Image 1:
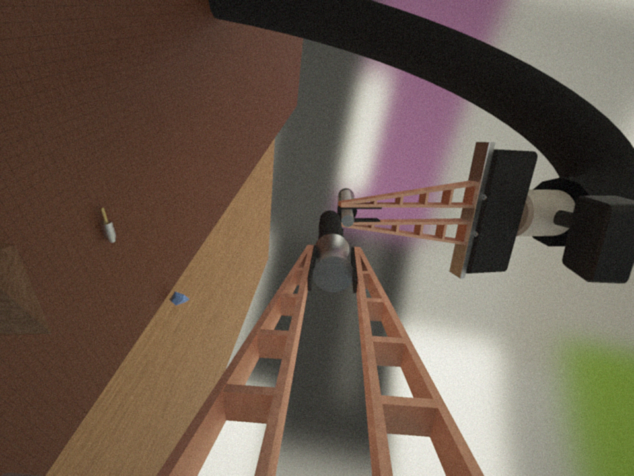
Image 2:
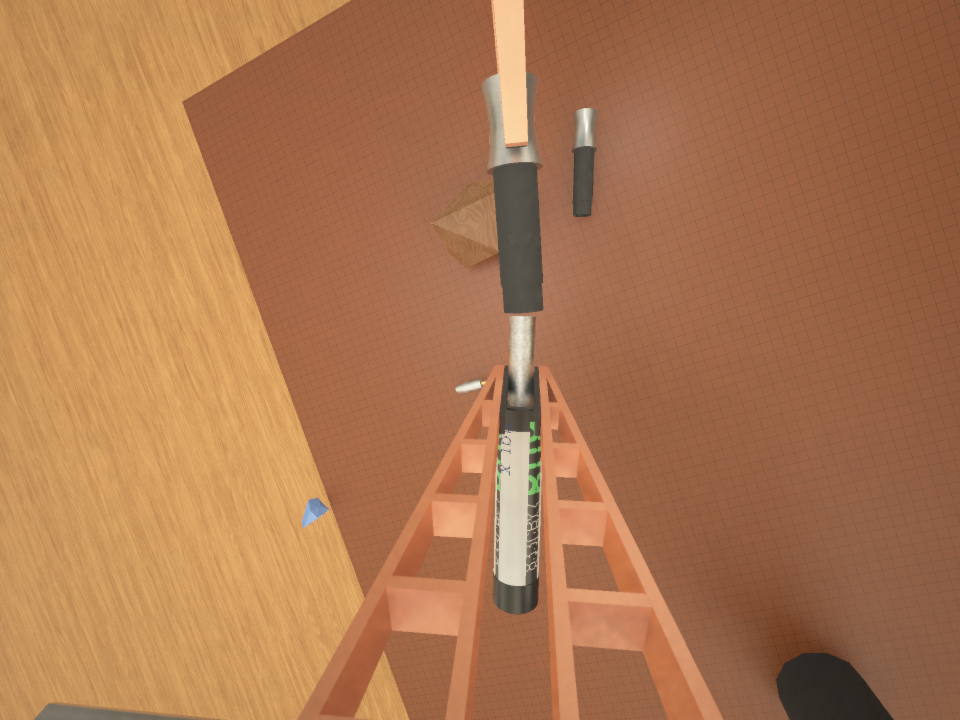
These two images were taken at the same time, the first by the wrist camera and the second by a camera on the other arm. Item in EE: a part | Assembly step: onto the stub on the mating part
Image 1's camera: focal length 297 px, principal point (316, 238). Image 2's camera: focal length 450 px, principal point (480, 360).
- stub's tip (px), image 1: (347, 221)
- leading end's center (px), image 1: (329, 219)
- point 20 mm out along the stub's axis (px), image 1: (348, 228)
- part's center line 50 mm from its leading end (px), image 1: (331, 247)
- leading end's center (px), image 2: (523, 311)
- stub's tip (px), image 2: (522, 316)
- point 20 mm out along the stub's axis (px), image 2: (524, 259)
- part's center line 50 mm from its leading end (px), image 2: (515, 177)
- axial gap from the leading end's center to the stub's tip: 1.5 mm
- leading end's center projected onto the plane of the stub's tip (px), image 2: (523, 315)
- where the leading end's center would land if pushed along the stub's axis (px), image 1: (329, 219)
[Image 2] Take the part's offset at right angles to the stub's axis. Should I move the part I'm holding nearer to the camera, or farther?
I should move it nearer.
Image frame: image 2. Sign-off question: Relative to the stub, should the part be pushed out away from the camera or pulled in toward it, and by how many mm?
In toward the camera, 13.7 mm
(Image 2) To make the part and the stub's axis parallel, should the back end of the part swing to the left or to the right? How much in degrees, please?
right, 5°
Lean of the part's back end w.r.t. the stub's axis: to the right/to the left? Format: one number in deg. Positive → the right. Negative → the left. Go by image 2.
-5
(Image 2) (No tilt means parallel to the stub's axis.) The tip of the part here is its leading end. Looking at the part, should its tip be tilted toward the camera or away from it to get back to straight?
toward
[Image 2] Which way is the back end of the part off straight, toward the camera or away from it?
Toward the camera, by 4°.
